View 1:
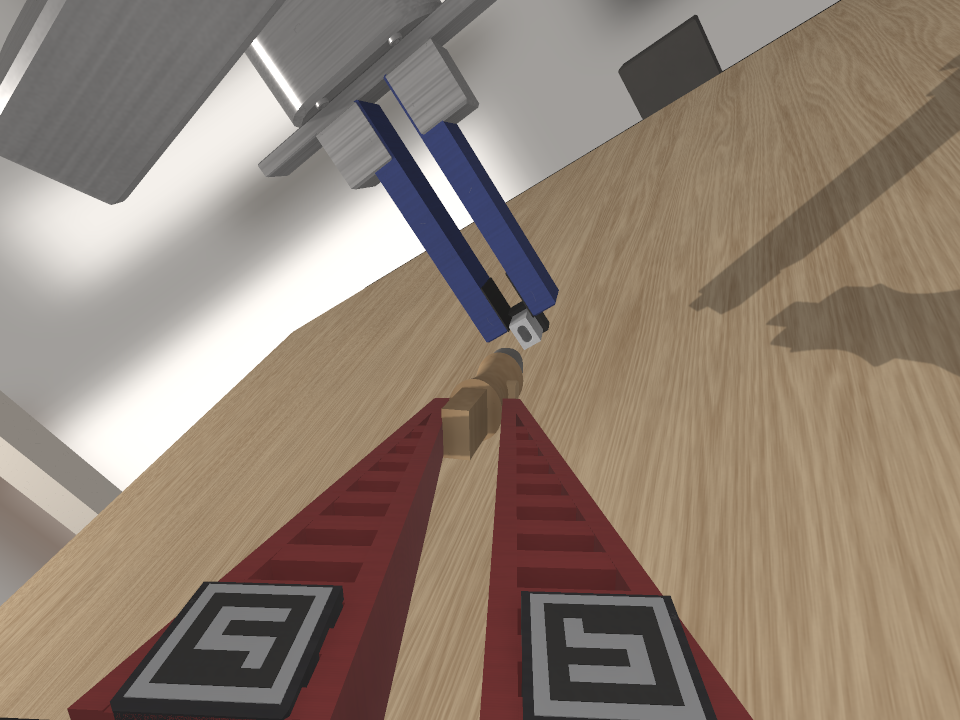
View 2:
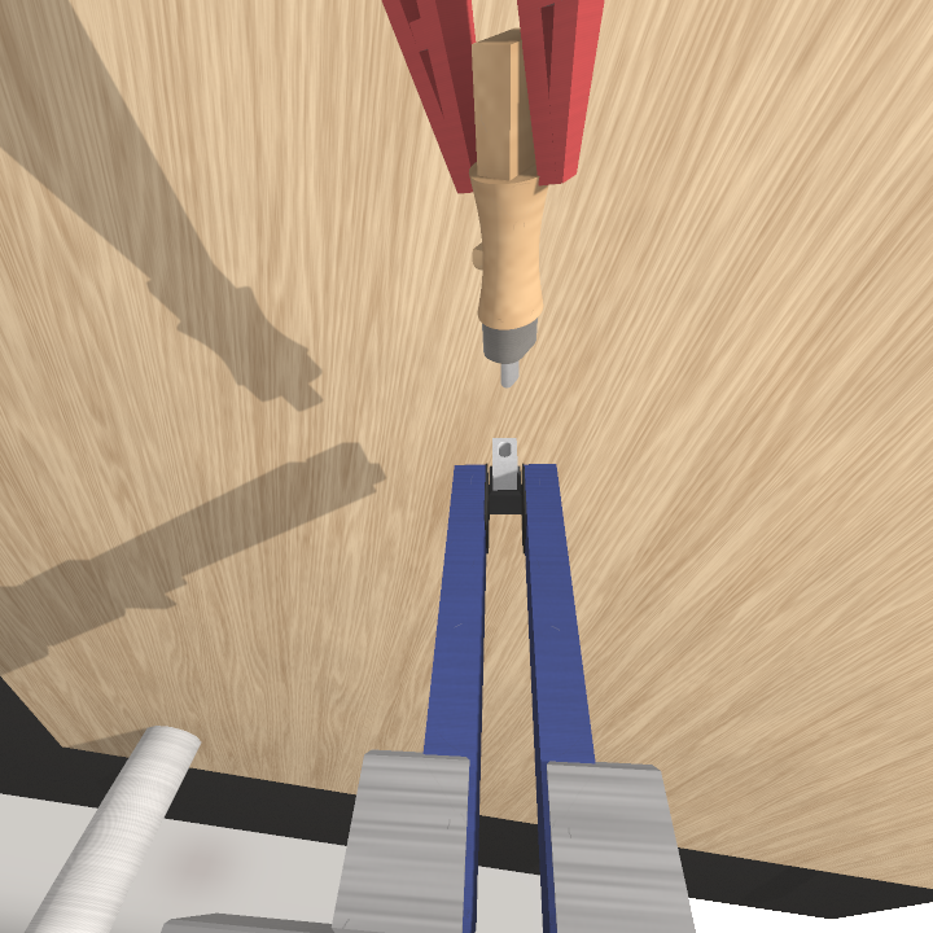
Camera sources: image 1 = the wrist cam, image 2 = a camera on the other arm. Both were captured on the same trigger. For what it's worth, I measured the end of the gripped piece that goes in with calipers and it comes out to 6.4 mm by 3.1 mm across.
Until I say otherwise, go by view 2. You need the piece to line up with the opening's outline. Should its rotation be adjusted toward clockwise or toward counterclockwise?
It should be adjusted toward counterclockwise.

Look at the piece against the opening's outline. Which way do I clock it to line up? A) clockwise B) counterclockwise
B

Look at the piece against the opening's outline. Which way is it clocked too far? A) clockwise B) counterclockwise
A

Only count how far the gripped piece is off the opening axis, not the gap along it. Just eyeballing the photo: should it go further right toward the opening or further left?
It should go further left.

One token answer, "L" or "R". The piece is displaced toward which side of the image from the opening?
R

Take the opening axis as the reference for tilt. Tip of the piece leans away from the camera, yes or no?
Yes

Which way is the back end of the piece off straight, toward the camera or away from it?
Toward the camera, by 10°.
